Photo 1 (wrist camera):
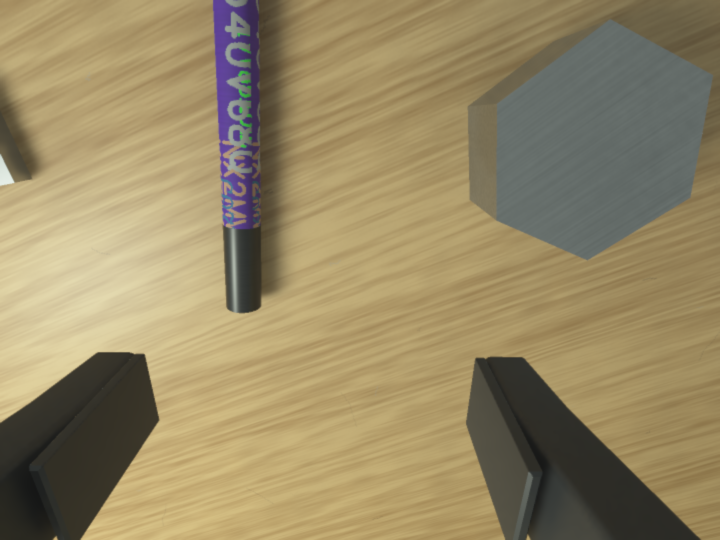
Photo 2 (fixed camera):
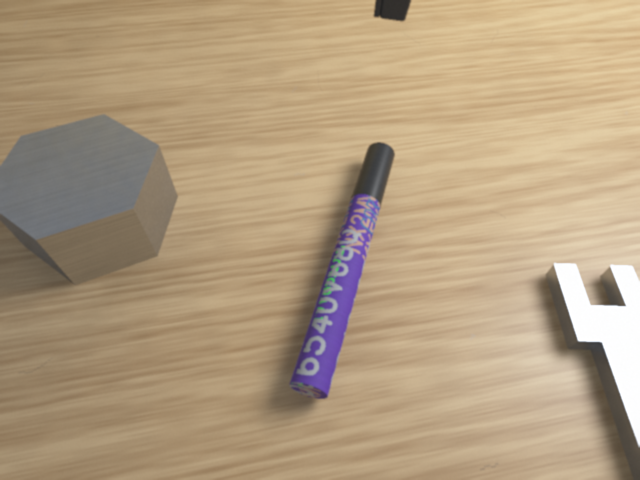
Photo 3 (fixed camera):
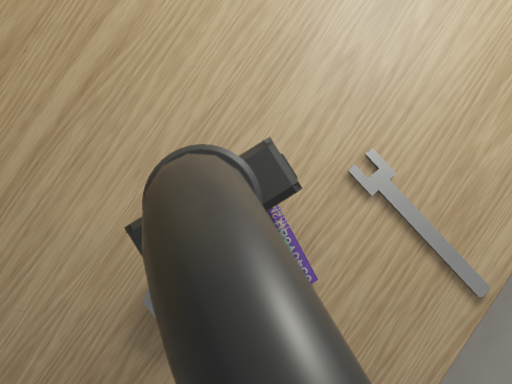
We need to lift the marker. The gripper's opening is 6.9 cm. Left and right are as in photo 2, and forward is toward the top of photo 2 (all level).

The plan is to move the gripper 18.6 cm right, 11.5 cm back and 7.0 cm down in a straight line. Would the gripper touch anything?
No.
